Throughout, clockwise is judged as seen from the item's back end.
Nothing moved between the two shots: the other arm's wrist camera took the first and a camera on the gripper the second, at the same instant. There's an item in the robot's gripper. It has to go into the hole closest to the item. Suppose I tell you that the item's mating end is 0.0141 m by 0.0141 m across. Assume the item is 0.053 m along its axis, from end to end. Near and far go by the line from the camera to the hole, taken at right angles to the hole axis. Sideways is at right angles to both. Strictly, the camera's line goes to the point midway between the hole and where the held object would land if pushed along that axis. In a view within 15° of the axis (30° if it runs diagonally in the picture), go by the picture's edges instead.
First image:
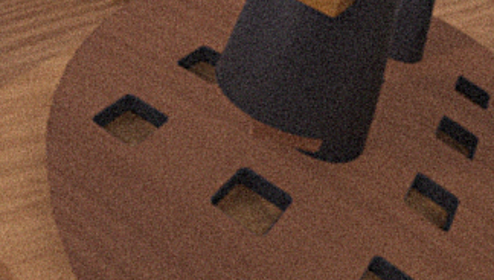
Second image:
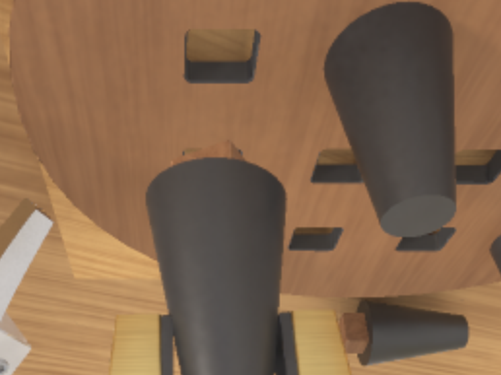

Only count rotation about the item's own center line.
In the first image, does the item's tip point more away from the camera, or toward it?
away
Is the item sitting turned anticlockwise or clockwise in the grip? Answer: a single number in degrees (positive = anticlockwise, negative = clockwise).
28
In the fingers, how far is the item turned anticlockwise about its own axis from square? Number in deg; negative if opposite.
28
